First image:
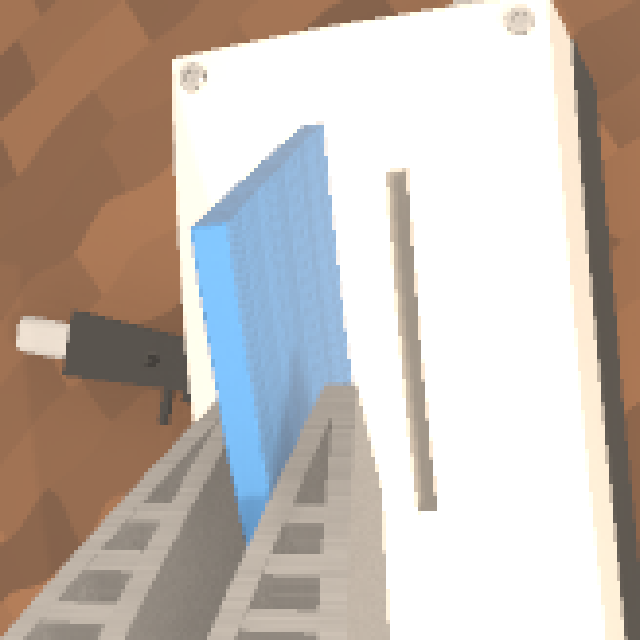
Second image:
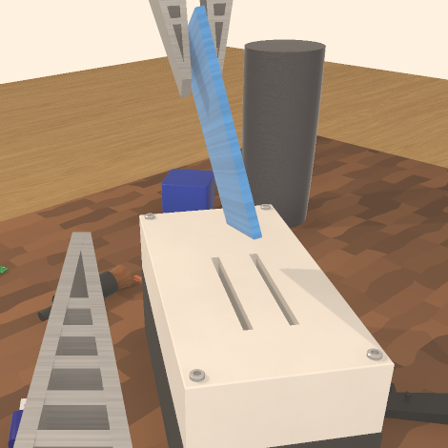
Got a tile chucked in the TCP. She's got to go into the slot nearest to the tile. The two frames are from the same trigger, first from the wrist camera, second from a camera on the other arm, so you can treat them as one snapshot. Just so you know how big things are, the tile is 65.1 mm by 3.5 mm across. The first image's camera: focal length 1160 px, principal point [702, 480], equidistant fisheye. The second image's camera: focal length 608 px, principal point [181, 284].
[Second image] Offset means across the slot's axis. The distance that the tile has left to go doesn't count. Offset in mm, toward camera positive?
2 mm

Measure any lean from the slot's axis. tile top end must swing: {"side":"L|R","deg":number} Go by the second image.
{"side":"R","deg":16.0}

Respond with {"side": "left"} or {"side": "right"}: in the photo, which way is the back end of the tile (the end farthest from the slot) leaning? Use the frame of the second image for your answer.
{"side": "left"}

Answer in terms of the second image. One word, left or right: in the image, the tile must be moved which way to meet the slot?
left

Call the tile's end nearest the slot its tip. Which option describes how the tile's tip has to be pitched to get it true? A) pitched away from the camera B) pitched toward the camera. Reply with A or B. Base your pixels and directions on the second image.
A
